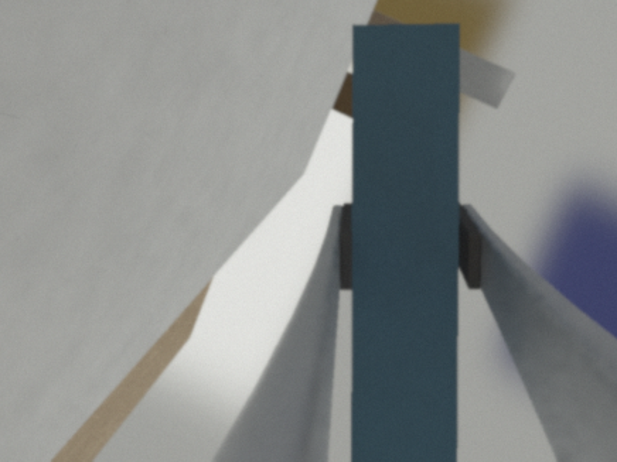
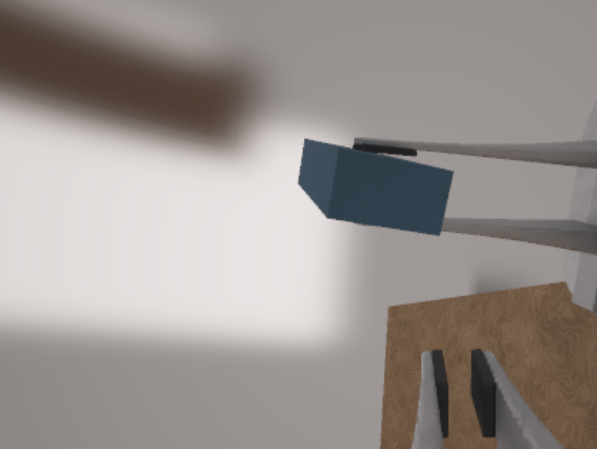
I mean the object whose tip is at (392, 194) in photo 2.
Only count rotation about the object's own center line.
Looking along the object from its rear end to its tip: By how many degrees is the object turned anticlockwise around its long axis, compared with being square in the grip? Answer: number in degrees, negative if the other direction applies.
6

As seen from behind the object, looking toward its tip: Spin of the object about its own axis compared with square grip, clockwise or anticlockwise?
anticlockwise

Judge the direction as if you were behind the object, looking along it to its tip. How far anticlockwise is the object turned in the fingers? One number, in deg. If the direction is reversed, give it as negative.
6
